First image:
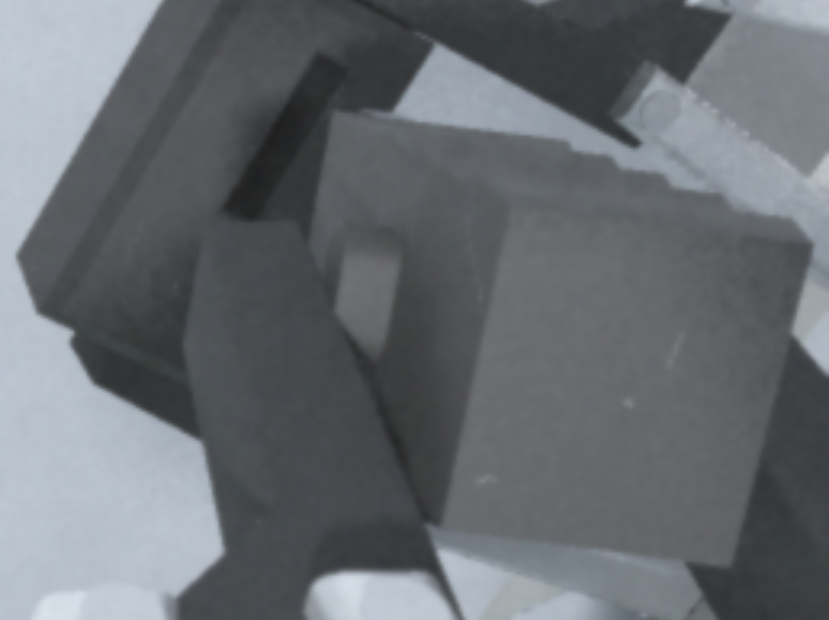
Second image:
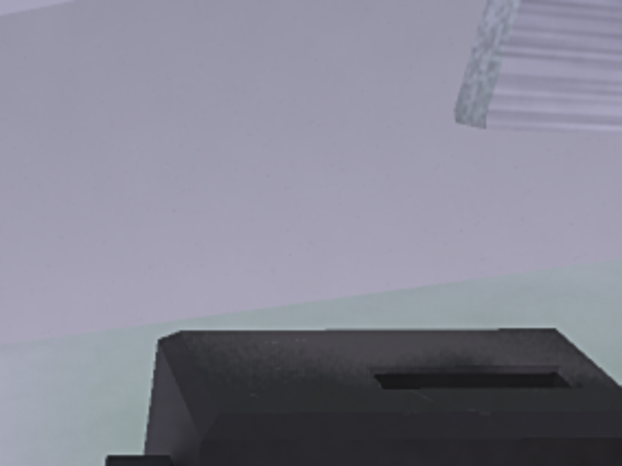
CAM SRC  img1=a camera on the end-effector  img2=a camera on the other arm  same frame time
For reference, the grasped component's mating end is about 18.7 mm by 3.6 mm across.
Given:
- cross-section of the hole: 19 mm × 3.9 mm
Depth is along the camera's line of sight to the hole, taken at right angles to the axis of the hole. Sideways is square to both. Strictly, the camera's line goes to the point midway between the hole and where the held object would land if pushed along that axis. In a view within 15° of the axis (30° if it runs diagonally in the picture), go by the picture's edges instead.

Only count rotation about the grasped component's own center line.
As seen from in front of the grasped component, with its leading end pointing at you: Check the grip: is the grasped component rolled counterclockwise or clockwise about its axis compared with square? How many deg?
counterclockwise, 7.6 degrees
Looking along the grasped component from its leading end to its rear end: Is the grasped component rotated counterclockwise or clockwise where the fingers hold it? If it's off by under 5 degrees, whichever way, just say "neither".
counterclockwise
